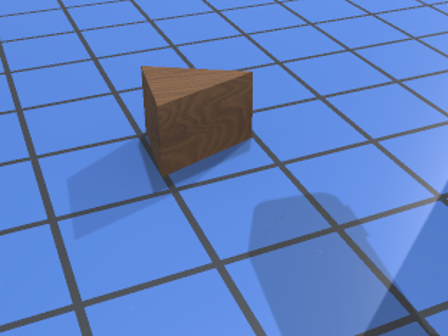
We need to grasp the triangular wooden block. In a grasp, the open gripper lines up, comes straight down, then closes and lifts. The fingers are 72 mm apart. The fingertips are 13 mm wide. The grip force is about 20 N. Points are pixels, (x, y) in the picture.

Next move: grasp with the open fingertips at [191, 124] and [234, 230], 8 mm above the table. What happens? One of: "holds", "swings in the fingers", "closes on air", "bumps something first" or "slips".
bumps something first
